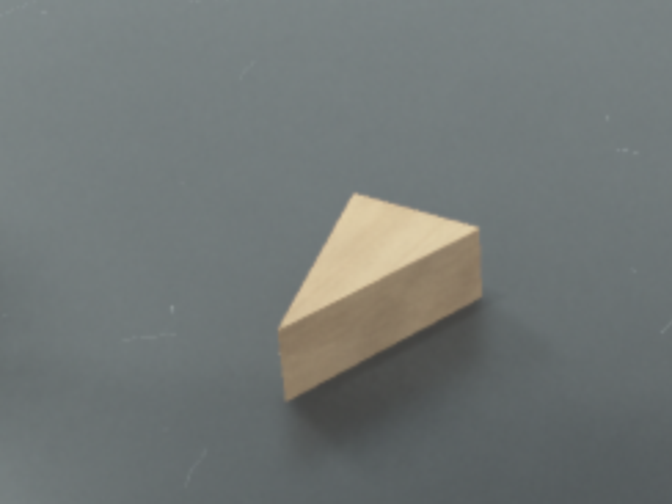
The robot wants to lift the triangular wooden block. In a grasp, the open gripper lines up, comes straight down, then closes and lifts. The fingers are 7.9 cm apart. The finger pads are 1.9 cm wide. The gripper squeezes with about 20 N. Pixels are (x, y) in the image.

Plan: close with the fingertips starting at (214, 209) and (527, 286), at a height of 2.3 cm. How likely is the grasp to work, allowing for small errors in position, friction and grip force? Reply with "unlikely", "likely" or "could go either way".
unlikely
